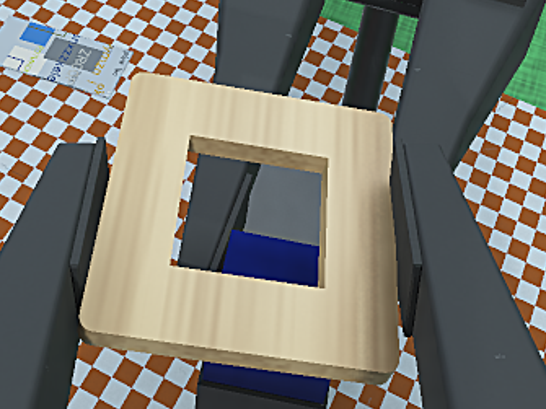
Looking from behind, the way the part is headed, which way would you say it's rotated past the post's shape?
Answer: Counterclockwise.
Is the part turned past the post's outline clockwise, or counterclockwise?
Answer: counterclockwise
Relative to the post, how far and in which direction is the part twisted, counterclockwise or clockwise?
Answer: It's twisted 6° counterclockwise.
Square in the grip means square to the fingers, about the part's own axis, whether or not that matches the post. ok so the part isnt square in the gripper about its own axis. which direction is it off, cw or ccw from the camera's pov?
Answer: cw
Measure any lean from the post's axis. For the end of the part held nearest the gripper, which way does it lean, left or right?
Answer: right
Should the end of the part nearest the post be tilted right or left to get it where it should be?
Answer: right
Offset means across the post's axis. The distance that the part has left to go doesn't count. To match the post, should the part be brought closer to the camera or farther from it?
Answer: Closer
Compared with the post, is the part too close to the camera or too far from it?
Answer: Too far
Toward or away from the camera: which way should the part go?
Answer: Toward the camera
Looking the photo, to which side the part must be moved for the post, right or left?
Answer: Right
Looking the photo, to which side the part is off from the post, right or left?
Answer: Left
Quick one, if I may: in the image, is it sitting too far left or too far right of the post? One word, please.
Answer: left
